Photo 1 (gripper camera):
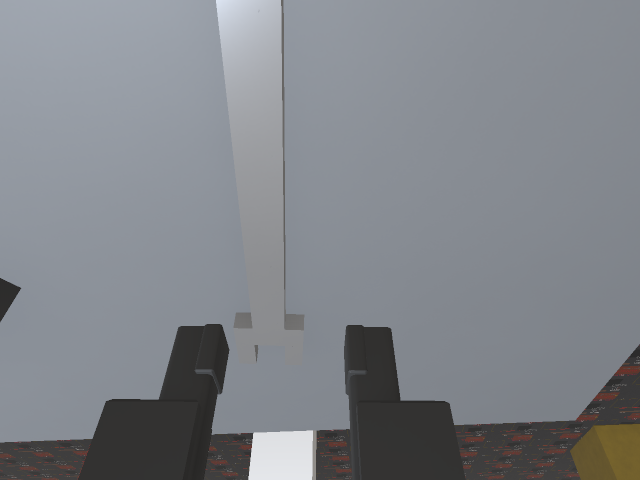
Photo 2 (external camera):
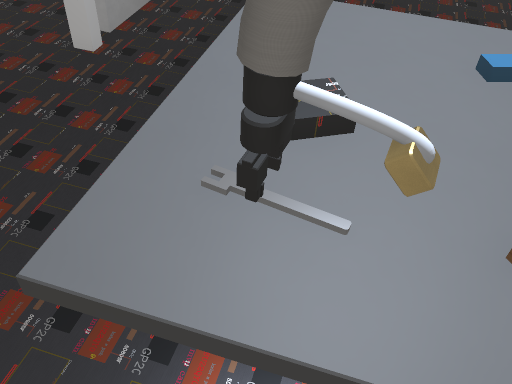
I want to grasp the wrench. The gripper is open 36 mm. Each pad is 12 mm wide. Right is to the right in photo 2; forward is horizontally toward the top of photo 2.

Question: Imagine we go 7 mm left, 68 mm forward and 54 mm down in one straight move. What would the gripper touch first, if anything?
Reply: The wrench
